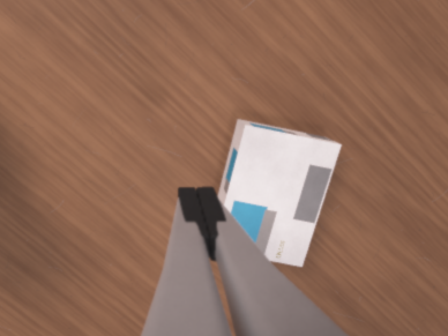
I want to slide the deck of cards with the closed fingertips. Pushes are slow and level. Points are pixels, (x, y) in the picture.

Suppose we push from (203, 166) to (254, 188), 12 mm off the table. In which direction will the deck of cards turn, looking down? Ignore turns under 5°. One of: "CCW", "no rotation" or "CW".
no rotation
